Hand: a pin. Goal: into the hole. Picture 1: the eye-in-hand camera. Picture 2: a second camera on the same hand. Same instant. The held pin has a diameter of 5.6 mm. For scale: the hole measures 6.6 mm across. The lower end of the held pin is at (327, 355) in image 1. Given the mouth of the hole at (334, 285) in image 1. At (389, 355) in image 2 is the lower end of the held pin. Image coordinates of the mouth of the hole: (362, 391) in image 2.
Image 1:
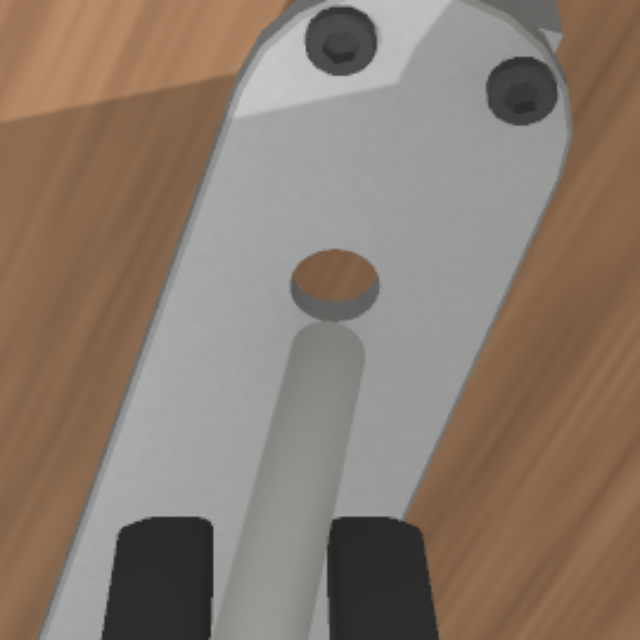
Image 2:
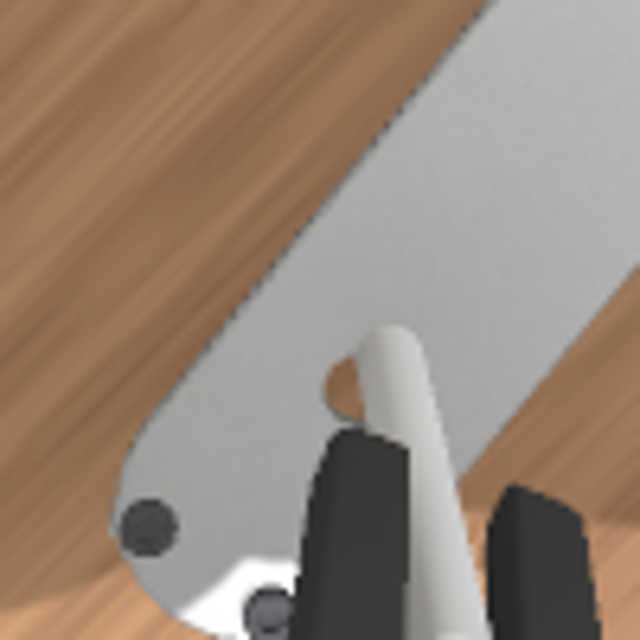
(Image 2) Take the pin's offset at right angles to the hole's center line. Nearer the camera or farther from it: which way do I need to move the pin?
Farther from it.

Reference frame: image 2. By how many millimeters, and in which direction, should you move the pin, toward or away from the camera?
3.5 mm away from the camera

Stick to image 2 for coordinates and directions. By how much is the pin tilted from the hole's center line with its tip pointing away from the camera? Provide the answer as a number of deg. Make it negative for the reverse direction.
-12
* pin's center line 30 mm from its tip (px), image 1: (271, 588)
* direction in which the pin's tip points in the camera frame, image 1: [0.14, -0.35, 0.93]
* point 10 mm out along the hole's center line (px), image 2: (368, 432)
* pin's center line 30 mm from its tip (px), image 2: (435, 576)
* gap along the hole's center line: 2.6 mm
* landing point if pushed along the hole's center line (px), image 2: (387, 345)
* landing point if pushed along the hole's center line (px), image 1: (327, 333)
